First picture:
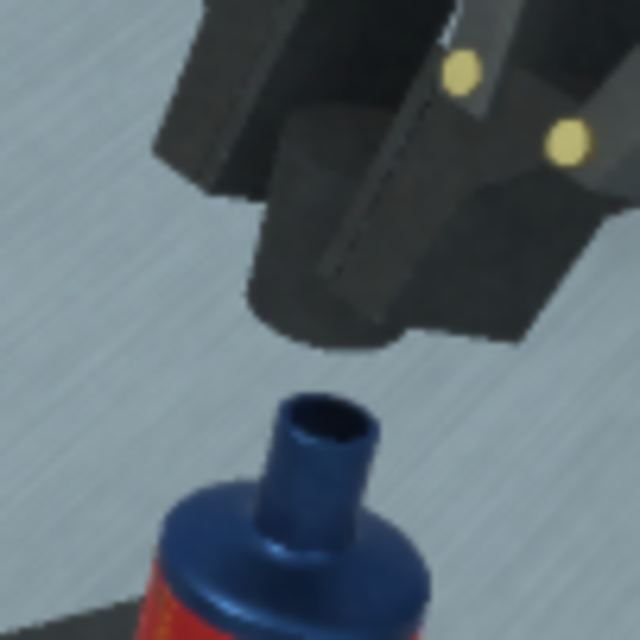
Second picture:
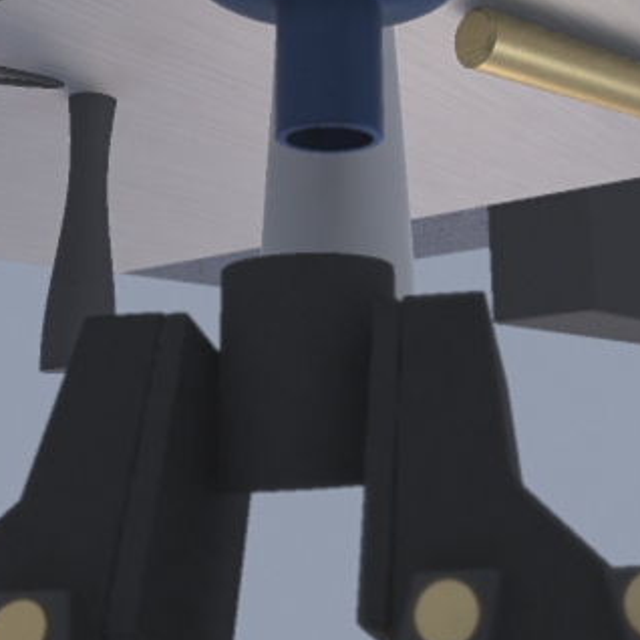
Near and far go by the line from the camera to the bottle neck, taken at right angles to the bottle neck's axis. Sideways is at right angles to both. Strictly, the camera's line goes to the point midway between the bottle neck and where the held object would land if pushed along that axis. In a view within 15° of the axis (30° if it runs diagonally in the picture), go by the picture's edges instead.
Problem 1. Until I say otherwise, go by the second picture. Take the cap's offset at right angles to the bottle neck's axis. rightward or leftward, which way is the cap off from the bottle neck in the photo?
leftward
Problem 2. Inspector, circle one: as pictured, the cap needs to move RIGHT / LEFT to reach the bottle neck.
Right
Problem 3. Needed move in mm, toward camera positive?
2 mm
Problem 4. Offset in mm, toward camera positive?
-2 mm
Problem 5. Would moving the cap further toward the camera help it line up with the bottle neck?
Yes
